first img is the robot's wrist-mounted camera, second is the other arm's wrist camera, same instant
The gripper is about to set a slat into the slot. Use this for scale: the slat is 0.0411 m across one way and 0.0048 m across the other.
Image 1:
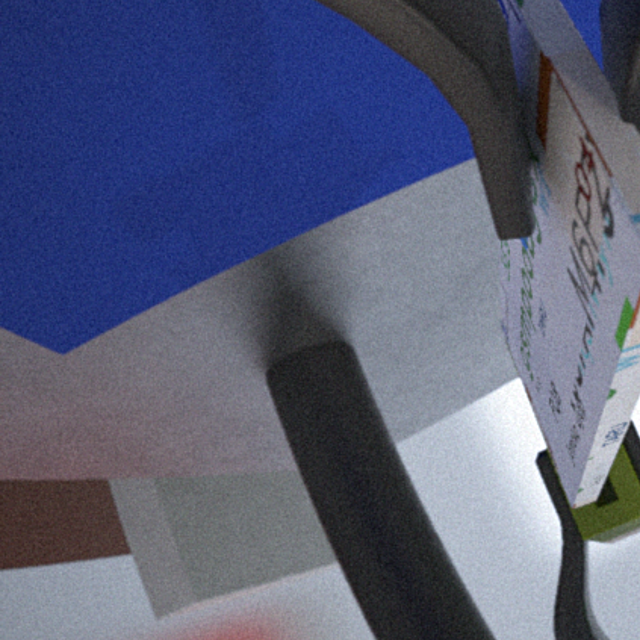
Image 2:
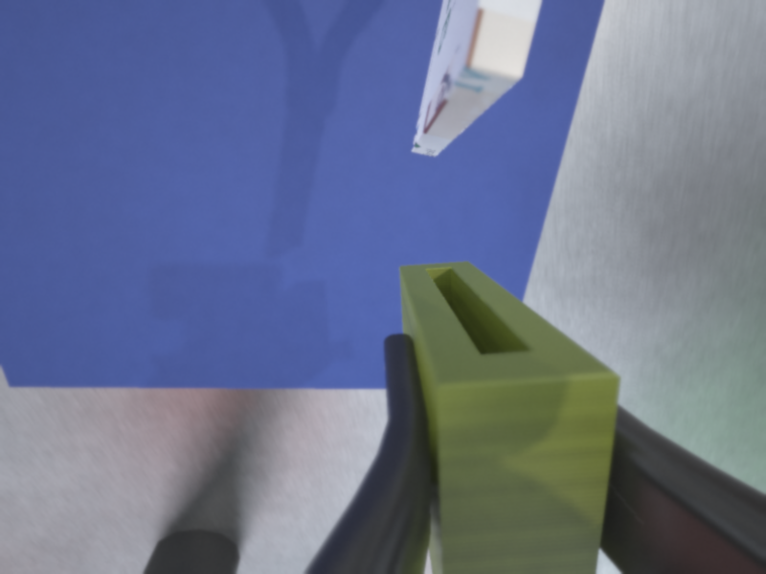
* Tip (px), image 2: (443, 130)
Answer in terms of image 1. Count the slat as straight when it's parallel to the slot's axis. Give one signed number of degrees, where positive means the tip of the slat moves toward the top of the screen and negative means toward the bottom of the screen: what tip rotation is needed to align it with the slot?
9
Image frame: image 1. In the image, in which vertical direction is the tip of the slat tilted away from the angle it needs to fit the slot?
Down
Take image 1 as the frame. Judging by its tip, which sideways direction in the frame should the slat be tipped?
Right
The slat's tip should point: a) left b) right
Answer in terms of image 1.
b
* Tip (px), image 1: (545, 411)
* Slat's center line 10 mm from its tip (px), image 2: (461, 52)
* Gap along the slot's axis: 24.8 mm
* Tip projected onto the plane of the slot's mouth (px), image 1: (566, 433)
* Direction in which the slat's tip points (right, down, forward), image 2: [-0.20, 0.96, 0.19]
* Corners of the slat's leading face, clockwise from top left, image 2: (464, 65), (520, 79), (435, 157), (411, 151)
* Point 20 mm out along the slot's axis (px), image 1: (558, 404)
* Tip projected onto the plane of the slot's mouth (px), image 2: (447, 299)
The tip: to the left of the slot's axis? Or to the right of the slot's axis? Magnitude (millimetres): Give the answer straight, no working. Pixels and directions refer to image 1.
Left, 1.7 mm
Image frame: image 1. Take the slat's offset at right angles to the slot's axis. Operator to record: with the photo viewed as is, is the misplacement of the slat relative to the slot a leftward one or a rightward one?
Leftward
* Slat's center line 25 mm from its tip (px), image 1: (551, 358)
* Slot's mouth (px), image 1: (574, 422)
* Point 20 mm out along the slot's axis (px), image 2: (459, 166)
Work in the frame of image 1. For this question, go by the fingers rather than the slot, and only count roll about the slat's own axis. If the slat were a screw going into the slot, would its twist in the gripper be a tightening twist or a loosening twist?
It would be a loosening twist of 15 degrees.
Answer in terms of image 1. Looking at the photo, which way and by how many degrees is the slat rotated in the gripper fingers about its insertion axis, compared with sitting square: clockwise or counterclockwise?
counterclockwise, 15°
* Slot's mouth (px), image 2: (460, 295)
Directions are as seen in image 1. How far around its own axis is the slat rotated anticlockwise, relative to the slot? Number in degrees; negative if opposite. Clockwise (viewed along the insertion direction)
0
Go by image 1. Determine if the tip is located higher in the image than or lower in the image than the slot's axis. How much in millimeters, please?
Lower, 2.5 mm
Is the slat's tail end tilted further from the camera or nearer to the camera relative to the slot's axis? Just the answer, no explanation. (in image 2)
Further
